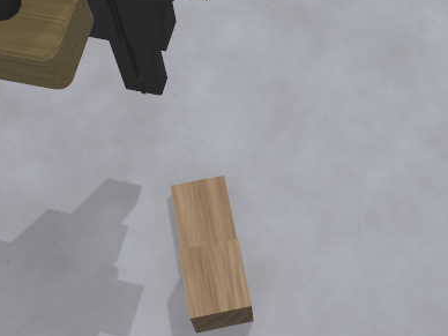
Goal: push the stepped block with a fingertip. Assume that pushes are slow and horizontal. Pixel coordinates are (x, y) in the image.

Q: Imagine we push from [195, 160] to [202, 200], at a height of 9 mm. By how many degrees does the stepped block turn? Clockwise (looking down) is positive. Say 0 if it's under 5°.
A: 0
